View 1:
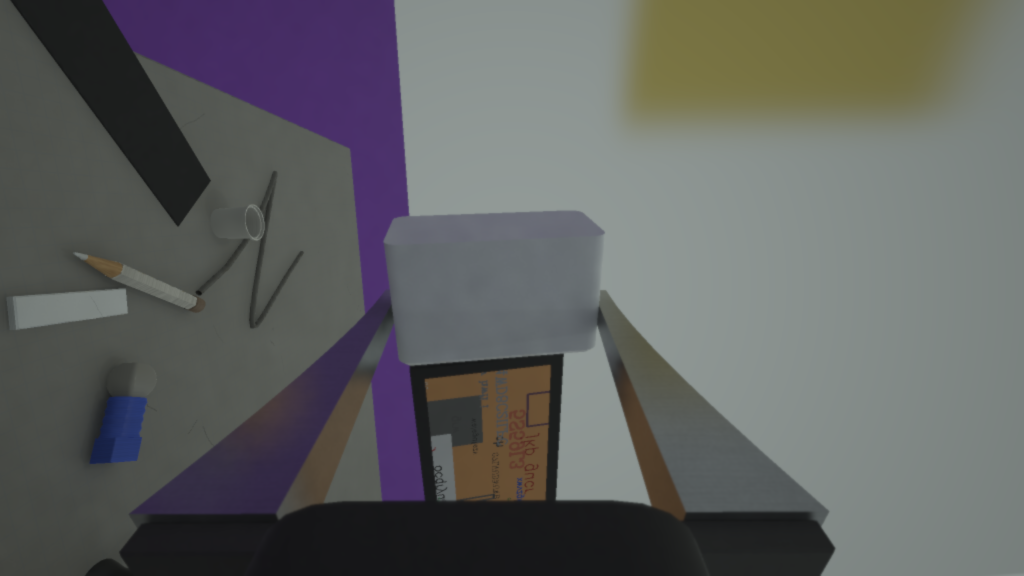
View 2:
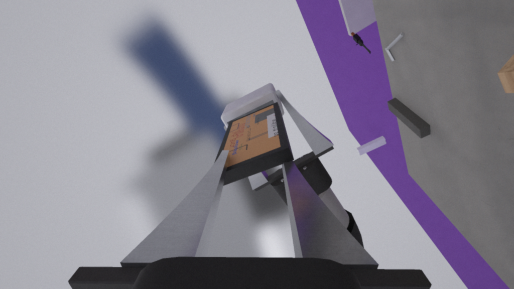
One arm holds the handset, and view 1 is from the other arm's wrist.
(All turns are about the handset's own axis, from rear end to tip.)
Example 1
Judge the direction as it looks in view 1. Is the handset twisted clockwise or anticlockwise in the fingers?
Clockwise
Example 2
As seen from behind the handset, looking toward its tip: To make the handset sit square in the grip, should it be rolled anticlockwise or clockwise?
Clockwise
